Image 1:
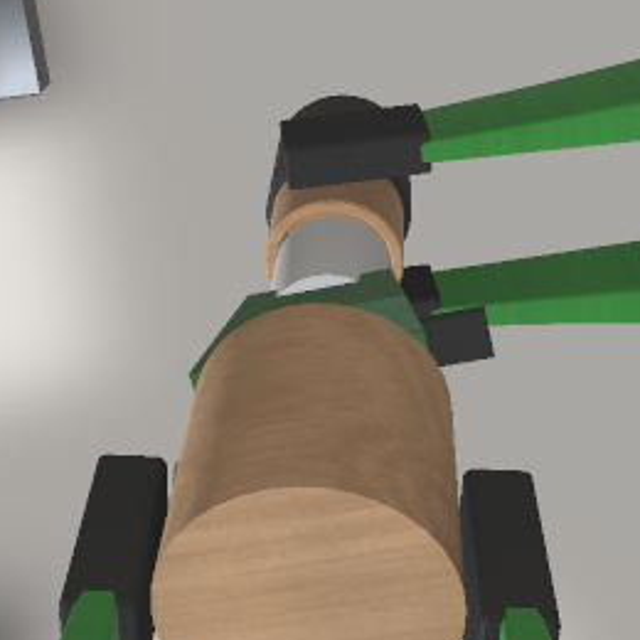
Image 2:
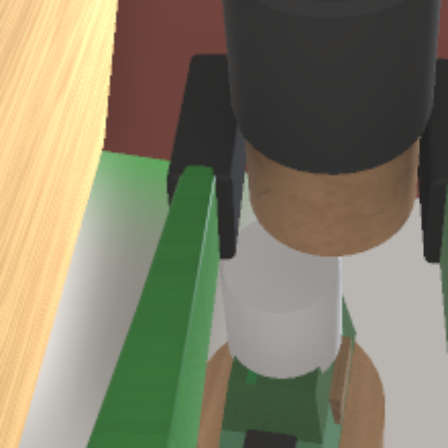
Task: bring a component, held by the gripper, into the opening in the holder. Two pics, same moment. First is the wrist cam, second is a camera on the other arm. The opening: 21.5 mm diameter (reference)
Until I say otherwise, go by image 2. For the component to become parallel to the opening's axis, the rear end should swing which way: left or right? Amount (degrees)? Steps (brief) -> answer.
Leading end at (280, 262)
50 mm back along its center line: (289, 415)
If it were straight, that would be at (289, 414)
The difference has a component of 0.1 px right
At about 5.08 px/mm, that's 0.1 / 5.08 = 0.0 mm
Its rear end leans asin(0.0 / 50) = 0° that way
So: 0°
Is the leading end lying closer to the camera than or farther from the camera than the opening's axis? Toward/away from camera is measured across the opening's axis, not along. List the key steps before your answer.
Image 2: leading end at (280, 262), opening at (332, 188)
Image 1: leading end at (333, 266), opening at (334, 263)
Let g be the gap along the axis, d the offset away from image 2's camera, and s the offset to the right in image 2
s ≈ -8.8 mm
In image 2 it looks 12.2 mm out along the axis: 0.63 g - 0.78 d - 0.03 s = 12.2
In image 1 it looks 0.0 mm across the axis (right is positive): -0.99 d + 0.11 s = 0.0
Solving: g = 17.7 mm, d = -1.0 mm
So: Closer
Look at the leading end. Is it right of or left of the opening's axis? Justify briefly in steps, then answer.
Leading end at (280, 262), opening at (332, 188)
Gap along the axis ≈ 17.7 mm
Pushed straight in, it lands at (276, 195)
Its miss has a component of 55.8 px left
Scale that way ≈ 6.31 px/mm
Offset = 55.8 / 6.31 = 8.8 mm
So: Left
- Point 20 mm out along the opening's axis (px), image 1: (329, 317)
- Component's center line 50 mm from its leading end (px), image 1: (321, 432)
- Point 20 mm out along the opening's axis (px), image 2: (333, 263)
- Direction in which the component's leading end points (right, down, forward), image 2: [0.00, -0.78, -0.63]
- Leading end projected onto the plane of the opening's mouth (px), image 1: (337, 222)
